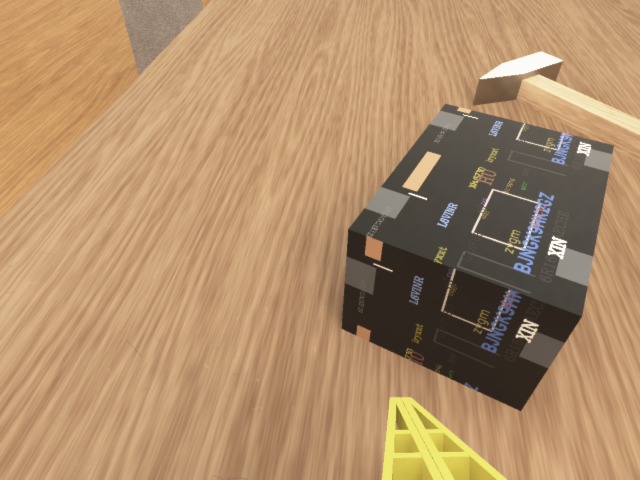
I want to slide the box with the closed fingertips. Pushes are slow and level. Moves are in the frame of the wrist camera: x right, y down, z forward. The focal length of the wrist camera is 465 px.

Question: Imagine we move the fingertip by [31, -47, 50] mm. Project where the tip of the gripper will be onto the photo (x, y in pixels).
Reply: [452, 255]

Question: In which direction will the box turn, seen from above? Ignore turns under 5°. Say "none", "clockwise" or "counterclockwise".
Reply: none
